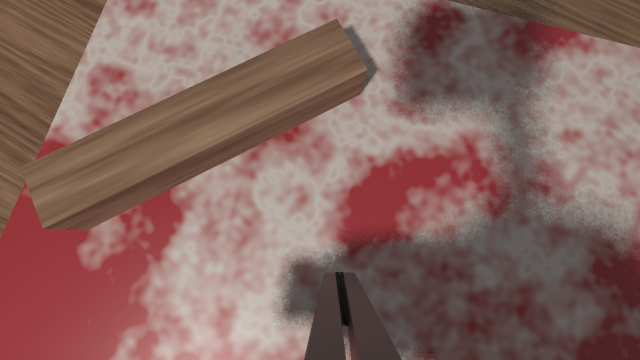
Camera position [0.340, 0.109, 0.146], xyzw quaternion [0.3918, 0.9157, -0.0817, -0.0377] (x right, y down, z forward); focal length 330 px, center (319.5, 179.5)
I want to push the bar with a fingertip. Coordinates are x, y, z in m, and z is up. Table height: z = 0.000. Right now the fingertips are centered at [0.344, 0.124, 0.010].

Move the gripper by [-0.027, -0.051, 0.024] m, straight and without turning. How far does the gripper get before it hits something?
All the way

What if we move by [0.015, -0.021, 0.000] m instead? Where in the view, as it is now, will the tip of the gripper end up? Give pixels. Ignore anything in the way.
[275, 266]
